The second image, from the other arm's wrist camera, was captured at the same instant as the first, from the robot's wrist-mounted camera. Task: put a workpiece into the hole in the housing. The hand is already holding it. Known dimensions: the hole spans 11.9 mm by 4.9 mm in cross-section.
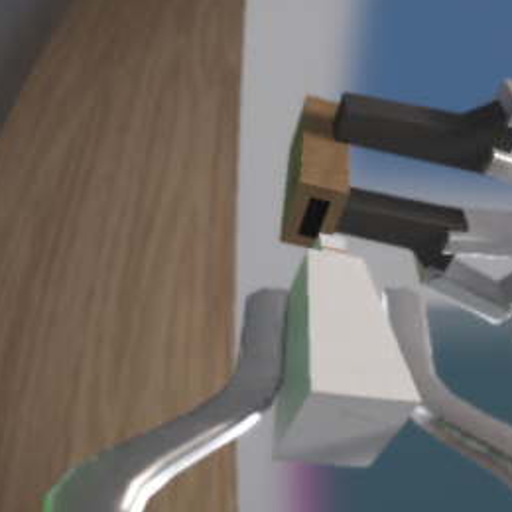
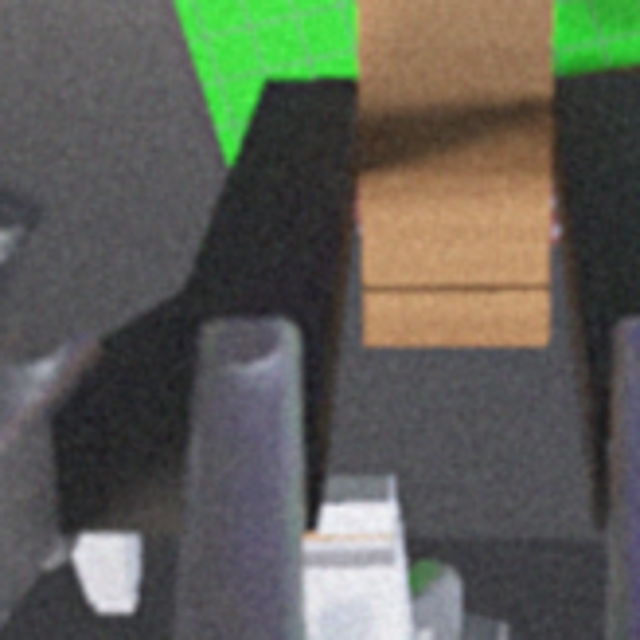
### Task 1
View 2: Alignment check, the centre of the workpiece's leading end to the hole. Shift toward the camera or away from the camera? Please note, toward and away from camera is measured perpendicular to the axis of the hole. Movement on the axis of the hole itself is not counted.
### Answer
Toward
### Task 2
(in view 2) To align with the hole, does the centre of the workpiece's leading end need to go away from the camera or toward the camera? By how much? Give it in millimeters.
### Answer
Toward, 2 mm
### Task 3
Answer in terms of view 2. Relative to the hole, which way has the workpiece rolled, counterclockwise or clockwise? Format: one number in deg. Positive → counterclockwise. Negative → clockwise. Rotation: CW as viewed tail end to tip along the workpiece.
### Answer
-3
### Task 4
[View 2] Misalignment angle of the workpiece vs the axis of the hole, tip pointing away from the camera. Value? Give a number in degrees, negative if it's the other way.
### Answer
5
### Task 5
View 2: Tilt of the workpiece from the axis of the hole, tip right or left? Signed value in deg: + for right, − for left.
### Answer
2
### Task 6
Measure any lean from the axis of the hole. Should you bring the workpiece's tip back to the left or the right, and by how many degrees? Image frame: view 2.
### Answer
The left, 2°
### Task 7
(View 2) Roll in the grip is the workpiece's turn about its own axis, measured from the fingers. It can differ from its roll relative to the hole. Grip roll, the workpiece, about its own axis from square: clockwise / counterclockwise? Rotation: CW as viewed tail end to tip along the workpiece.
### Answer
Clockwise
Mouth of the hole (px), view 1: (313, 218)
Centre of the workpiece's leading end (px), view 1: (321, 257)
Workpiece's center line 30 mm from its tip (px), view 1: (337, 392)
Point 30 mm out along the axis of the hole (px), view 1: (309, 317)
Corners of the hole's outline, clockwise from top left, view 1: (310, 196), (331, 201), (316, 239), (296, 234)
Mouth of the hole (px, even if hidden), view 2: (456, 305)
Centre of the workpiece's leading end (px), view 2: (341, 491)
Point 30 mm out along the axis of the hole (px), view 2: (456, 526)
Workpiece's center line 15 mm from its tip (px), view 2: (340, 603)
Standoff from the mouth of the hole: 26 mm
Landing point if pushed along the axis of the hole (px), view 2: (335, 296)
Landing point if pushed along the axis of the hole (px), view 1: (323, 173)
